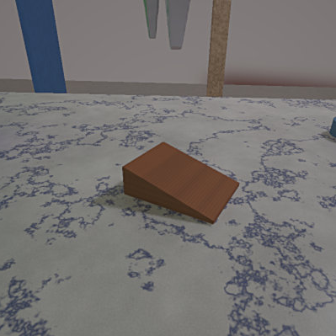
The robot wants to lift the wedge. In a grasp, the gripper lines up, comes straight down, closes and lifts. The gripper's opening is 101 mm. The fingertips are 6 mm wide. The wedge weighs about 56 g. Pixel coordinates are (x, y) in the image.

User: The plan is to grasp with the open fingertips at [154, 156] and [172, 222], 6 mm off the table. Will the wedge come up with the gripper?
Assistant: No
